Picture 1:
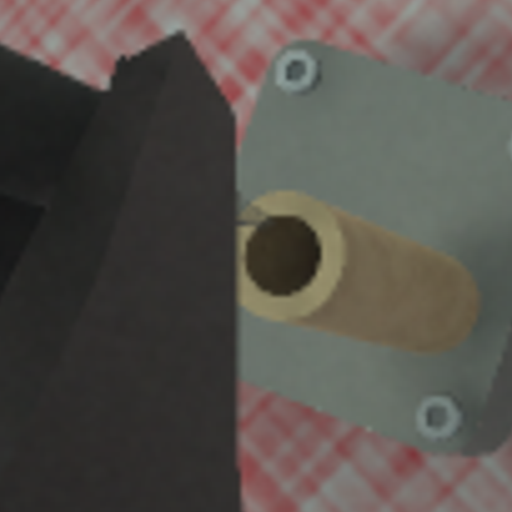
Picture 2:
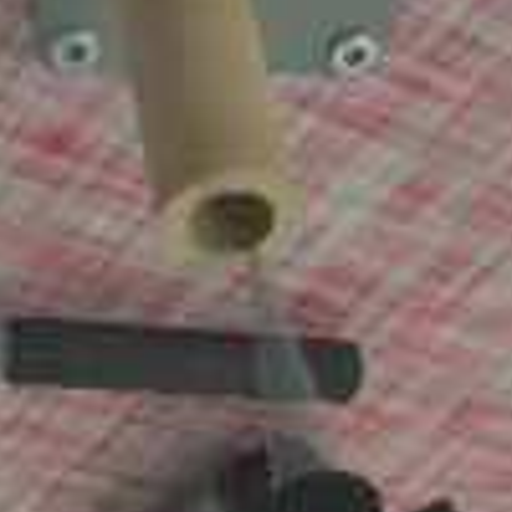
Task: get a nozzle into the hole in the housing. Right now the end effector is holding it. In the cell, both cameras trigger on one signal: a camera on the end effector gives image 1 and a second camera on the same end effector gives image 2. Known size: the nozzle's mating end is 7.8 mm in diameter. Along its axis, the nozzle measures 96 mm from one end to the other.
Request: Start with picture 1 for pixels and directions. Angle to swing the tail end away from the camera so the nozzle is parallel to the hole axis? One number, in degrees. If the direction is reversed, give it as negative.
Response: 0

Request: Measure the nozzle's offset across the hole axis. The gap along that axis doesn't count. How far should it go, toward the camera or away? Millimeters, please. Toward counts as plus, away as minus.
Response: +2.7 mm

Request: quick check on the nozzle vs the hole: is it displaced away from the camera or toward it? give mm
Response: away from the camera, 2.7 mm
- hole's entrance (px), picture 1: [282, 255]
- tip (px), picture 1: [266, 221]
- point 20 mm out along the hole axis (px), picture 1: [211, 231]
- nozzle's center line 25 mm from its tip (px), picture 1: [174, 186]
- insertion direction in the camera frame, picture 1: [0.28, 0.23, 0.93]
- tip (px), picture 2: [253, 251]
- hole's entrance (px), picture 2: [230, 223]
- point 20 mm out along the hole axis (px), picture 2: [266, 376]
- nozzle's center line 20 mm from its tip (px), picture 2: [290, 404]
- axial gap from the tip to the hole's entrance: 1.2 mm
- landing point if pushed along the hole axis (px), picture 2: [251, 243]
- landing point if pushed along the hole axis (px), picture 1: [270, 222]

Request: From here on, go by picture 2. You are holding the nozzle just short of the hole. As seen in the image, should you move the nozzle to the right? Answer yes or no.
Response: No

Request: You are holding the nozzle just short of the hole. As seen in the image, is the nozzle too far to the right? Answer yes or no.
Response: Yes
